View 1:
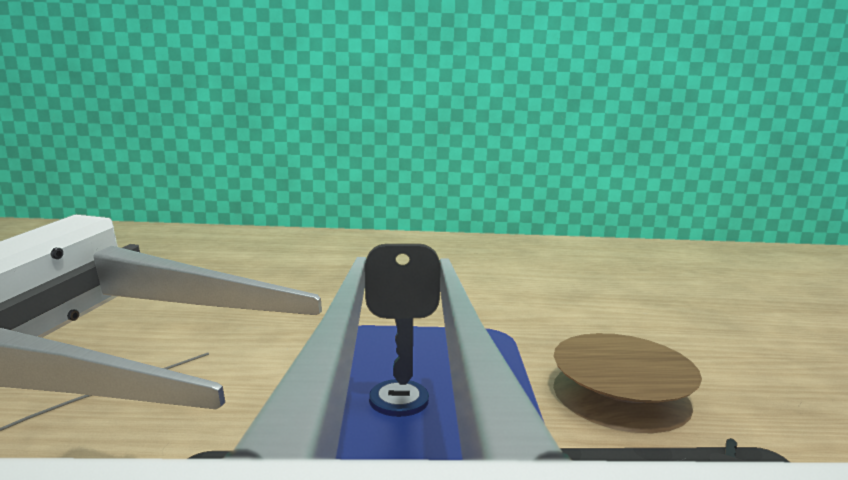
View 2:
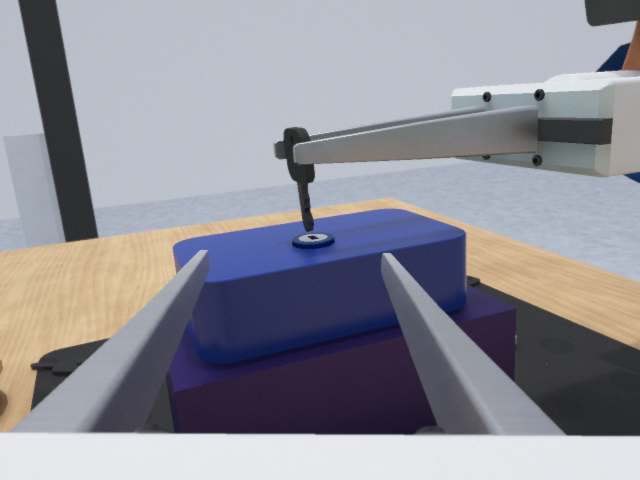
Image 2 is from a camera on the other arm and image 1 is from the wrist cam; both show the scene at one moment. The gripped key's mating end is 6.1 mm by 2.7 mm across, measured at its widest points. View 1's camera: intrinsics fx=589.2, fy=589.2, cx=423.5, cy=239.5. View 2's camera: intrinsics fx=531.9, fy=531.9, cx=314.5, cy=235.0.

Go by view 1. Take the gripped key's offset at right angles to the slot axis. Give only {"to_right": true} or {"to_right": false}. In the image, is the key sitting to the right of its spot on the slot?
{"to_right": true}

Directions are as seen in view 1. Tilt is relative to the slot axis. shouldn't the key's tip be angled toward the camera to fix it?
no

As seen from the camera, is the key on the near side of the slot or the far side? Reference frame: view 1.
far

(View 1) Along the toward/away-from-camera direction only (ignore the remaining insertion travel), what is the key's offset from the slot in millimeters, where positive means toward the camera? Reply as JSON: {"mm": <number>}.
{"mm": -1.0}

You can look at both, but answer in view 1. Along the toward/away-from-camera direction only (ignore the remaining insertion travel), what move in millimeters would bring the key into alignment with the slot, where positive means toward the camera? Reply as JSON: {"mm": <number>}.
{"mm": 1.0}
